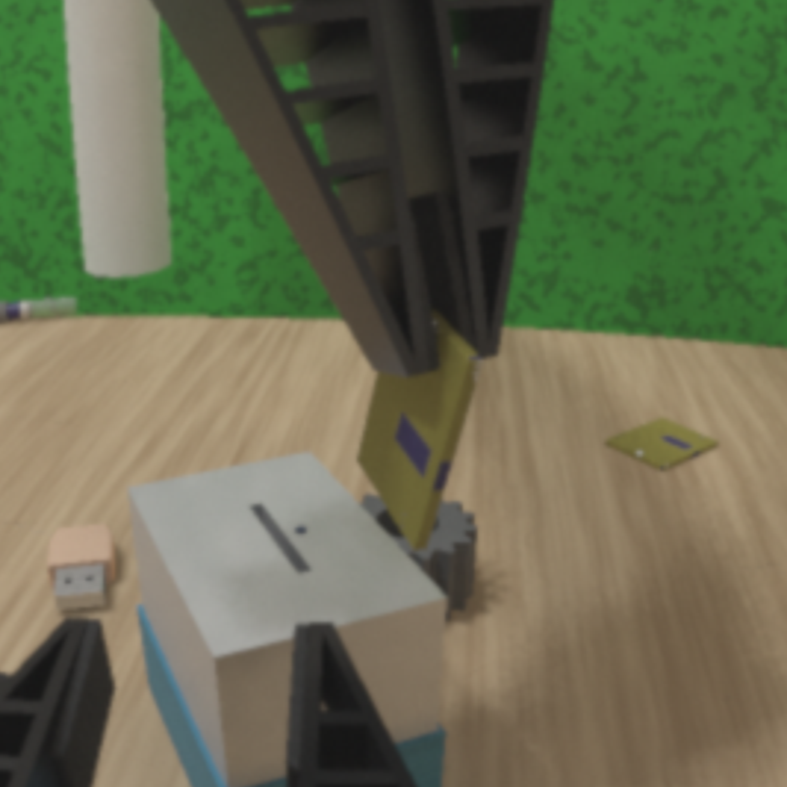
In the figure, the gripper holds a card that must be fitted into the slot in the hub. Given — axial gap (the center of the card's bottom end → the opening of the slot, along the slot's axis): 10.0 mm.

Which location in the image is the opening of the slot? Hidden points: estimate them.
[278, 536]
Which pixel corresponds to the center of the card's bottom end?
[389, 503]
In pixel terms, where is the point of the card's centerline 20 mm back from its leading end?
[418, 392]
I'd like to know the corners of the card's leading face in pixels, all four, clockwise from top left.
[355, 461], [367, 460], [426, 550], [413, 551]
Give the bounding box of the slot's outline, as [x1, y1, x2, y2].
[248, 503, 312, 573]
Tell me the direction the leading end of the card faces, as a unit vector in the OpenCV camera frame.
[-0.19, 0.79, 0.58]
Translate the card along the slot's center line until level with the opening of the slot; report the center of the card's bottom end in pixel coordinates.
[388, 557]
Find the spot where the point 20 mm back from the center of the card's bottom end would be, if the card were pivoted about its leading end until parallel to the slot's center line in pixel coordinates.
[391, 384]
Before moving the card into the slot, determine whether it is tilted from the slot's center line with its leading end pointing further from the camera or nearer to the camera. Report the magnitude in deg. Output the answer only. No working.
6° further
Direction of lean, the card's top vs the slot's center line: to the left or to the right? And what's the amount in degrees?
11° right
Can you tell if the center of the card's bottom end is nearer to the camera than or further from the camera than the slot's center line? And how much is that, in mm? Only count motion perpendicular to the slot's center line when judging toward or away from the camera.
7 mm nearer
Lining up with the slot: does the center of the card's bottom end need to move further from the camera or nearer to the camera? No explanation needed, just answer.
Further
